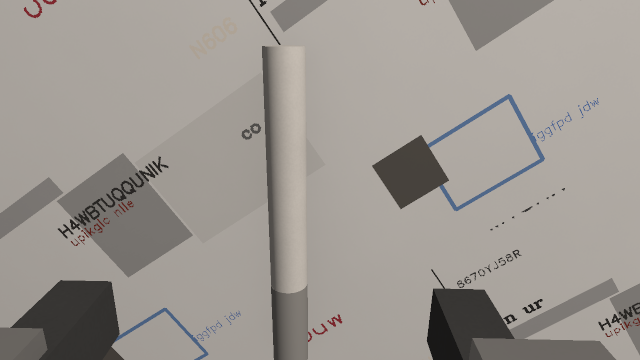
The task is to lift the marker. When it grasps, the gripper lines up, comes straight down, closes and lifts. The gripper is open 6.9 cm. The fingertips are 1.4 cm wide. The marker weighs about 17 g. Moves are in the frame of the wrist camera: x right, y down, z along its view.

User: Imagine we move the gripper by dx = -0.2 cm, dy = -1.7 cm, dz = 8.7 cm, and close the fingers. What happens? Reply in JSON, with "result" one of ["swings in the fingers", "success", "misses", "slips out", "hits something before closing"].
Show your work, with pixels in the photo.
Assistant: Open fingertips: (209, 204) and (372, 208)
Their height above the table: 0.4 cm
Way in: clear.
The fingers overlap it by 1.2 cm from their tips.
Width at the pads: 1.5 cm
Once gripped, the pads press on it head-on.
Weight: about 17 g
Center of mass: (287, 221), 0.5 cm horizontally from the middle of where it's gripped
The pads can hold that.
Answer: {"result": "success"}

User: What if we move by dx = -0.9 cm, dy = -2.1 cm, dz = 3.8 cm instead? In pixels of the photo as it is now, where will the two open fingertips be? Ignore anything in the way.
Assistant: (145, 202) and (368, 207)

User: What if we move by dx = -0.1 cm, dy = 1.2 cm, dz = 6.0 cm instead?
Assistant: (192, 291) and (383, 295)

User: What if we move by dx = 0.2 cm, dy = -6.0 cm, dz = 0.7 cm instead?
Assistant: (138, 47) and (427, 53)

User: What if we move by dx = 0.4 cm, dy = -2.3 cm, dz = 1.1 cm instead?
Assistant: (154, 198) and (432, 204)

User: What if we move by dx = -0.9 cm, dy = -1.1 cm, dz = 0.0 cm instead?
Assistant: (76, 256) and (386, 263)
